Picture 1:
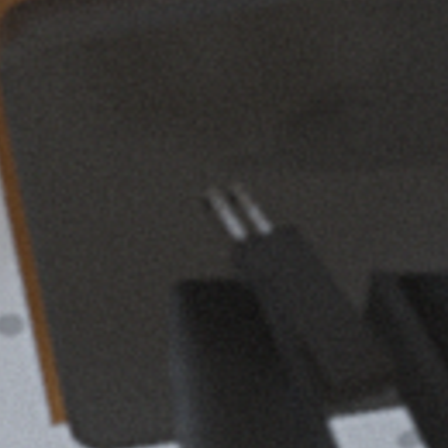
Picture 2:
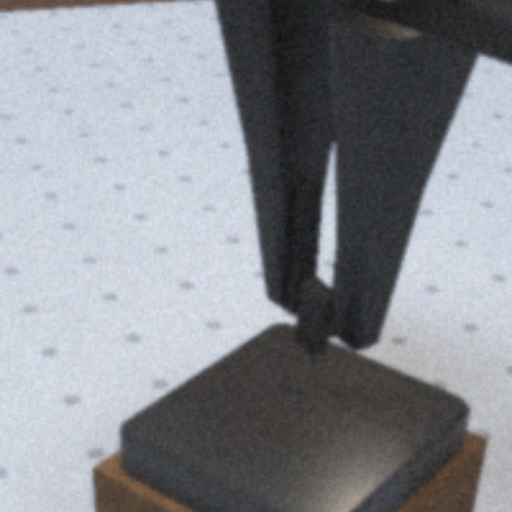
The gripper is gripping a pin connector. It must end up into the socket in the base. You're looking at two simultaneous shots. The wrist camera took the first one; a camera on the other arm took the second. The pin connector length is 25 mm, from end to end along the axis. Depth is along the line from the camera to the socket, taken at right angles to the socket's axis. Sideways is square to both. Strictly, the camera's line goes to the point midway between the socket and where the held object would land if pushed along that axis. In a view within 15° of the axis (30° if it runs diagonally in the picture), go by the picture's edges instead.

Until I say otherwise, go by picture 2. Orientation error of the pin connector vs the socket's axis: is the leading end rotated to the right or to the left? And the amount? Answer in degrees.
left, 3 deg
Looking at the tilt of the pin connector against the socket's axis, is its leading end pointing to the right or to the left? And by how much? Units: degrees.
left, 3 deg
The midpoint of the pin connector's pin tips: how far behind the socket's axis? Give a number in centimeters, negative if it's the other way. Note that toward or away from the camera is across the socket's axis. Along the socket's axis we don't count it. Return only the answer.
0.3
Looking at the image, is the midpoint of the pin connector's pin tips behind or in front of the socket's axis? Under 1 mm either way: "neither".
behind
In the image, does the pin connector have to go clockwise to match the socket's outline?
No.
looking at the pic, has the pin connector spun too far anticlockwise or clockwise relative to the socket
clockwise
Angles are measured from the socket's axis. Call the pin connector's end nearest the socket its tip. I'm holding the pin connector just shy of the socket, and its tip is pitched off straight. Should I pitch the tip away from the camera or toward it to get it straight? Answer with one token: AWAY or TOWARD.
TOWARD
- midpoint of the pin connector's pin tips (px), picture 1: [224, 188]
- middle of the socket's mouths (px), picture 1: [223, 201]
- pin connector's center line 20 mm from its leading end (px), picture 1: [332, 348]
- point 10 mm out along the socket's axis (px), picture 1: [245, 259]
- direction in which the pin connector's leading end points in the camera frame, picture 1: [-0.31, -0.63, 0.72]
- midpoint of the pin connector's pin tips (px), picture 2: [305, 368]
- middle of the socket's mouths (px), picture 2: [295, 390]
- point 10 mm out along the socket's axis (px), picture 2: [298, 347]
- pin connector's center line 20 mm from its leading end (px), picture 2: [317, 303]
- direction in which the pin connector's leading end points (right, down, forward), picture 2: [-0.10, 0.52, 0.85]
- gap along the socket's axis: 0.3 cm
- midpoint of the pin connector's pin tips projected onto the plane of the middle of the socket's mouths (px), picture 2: [304, 382]
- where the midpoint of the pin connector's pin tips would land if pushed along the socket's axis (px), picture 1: [217, 171]
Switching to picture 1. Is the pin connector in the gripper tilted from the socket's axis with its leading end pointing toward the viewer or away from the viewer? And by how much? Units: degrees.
toward, 18 deg
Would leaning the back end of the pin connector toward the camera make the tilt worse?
No
